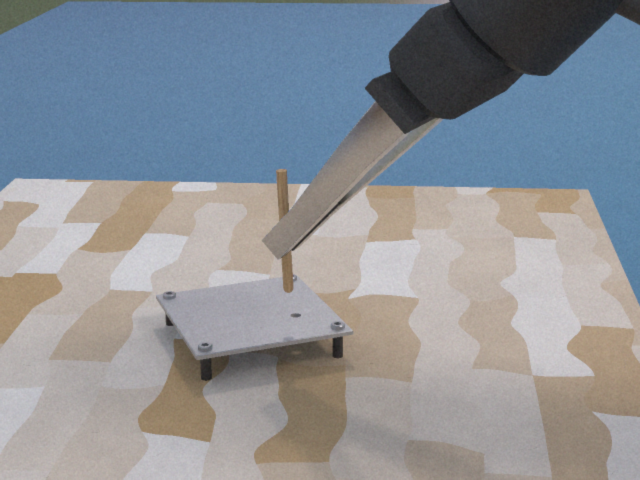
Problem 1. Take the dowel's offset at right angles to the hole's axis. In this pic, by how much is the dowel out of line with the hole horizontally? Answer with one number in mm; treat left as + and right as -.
+3 mm
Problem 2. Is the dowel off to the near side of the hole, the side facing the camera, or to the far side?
near
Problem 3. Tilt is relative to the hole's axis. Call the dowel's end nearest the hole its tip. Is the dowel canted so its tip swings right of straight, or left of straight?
Right
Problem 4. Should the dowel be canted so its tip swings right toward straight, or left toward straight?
Left
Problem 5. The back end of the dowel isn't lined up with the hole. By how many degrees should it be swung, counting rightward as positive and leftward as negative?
+2°
